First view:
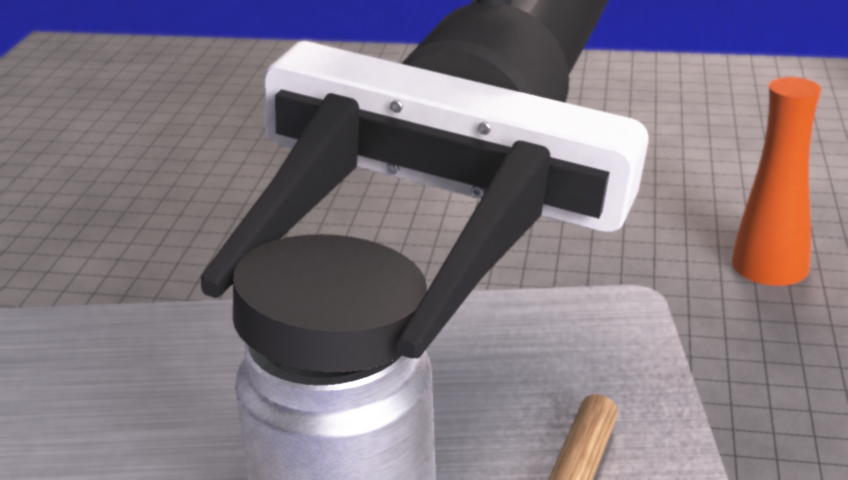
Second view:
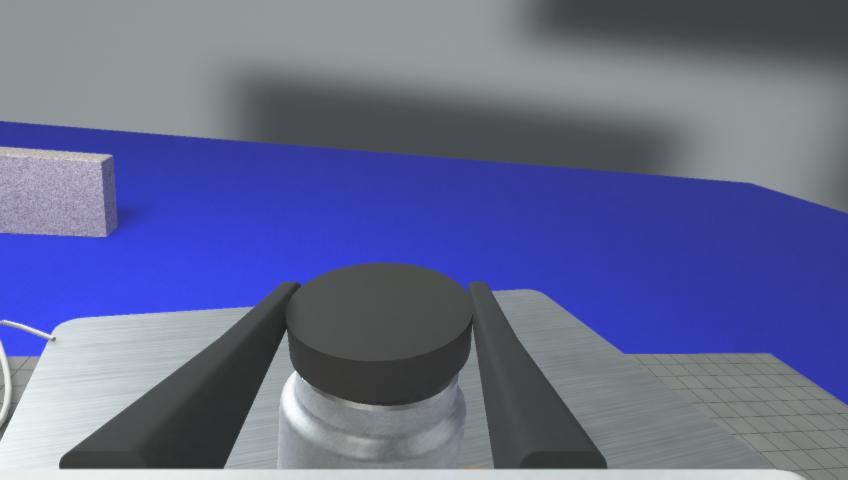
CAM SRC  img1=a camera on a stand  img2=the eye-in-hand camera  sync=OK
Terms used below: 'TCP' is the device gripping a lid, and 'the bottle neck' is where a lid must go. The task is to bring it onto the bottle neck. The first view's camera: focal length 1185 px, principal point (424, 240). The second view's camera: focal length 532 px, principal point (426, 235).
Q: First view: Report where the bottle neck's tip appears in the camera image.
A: (330, 334)
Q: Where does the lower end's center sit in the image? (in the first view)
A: (328, 318)
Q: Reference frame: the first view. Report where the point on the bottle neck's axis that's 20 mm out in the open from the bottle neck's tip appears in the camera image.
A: (325, 281)
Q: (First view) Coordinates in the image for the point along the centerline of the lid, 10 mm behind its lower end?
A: (330, 291)
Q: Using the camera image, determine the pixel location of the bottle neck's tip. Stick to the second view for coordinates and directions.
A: (379, 357)
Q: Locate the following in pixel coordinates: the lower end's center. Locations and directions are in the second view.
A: (381, 340)
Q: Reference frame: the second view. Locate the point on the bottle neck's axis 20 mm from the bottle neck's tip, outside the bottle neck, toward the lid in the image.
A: (385, 303)
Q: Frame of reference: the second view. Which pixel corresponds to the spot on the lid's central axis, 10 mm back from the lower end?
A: (380, 314)
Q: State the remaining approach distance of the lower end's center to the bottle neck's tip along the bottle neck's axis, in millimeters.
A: 6 mm
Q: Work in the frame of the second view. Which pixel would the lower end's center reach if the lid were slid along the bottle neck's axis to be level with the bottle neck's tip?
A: (379, 357)
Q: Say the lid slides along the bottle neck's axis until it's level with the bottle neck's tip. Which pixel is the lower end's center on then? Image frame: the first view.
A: (329, 335)
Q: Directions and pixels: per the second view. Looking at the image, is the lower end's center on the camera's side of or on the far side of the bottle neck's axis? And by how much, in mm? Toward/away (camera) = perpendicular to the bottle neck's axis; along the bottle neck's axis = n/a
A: 0 mm
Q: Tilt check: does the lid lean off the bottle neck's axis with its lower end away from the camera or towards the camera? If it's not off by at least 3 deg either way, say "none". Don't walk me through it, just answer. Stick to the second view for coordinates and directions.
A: Away
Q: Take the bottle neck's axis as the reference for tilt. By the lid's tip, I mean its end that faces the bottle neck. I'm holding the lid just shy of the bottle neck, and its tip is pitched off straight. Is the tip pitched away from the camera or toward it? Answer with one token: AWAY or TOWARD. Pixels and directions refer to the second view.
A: AWAY
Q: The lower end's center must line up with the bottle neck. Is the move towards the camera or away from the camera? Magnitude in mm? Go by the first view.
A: 0 mm
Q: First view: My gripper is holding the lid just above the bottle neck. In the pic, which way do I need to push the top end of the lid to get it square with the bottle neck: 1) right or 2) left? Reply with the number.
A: 2
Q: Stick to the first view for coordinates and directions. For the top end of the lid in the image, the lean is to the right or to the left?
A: right
